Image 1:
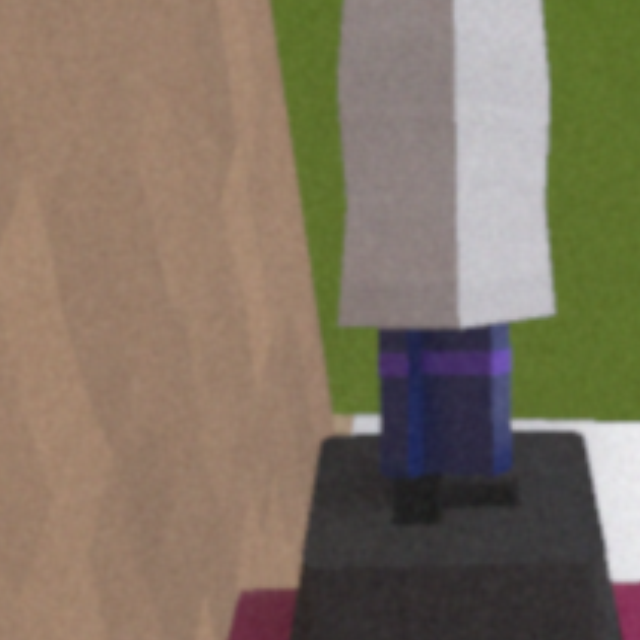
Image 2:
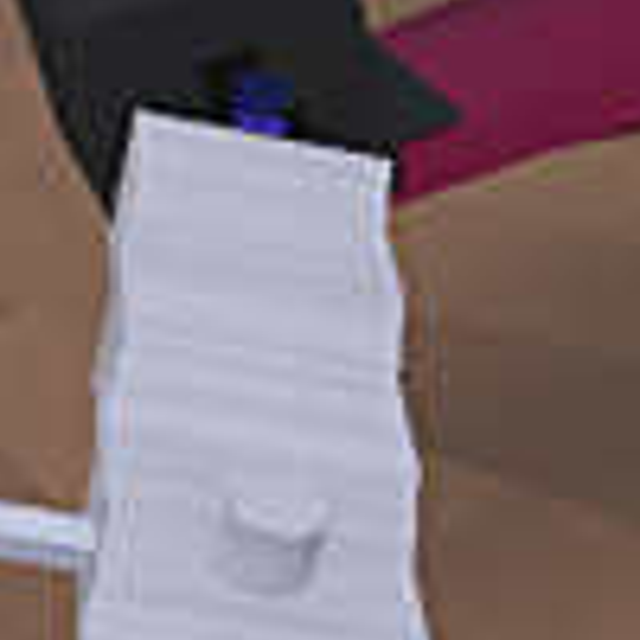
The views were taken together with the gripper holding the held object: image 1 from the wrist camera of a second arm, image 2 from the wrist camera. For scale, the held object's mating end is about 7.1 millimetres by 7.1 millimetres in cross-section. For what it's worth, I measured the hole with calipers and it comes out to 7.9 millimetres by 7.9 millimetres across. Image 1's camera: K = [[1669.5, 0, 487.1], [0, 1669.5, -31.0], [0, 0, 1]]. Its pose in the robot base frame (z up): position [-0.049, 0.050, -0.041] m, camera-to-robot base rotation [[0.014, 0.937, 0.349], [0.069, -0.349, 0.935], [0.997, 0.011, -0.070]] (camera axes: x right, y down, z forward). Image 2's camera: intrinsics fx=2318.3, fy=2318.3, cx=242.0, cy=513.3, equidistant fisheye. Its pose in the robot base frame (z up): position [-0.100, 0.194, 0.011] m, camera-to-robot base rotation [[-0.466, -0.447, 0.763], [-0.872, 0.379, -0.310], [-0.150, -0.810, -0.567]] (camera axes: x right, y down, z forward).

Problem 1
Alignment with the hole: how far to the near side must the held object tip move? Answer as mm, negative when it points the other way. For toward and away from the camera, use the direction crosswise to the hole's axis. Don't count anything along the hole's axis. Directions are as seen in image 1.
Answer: -0.1
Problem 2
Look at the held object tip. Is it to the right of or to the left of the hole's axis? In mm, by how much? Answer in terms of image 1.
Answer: 0.0 mm
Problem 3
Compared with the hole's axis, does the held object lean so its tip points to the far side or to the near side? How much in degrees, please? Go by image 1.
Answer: 18° to the near side
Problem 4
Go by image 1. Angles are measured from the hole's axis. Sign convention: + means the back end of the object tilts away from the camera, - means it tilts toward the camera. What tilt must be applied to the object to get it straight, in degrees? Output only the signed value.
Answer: -18
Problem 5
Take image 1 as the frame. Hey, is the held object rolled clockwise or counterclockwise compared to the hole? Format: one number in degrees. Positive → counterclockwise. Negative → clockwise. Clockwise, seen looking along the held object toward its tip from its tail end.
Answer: -26
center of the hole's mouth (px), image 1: (453, 492)
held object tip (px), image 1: (453, 471)
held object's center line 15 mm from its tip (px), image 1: (450, 237)
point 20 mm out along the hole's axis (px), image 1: (449, 196)
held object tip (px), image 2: (249, 122)
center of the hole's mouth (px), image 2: (241, 113)
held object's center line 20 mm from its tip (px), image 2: (247, 290)
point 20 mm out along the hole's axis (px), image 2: (345, 248)
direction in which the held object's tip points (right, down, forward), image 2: [0.01, -0.61, 0.80]
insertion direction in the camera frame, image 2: [-0.29, -0.52, 0.80]
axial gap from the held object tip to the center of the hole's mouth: 1.5 mm
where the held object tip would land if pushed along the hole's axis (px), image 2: (242, 113)
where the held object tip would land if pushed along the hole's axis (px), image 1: (453, 493)
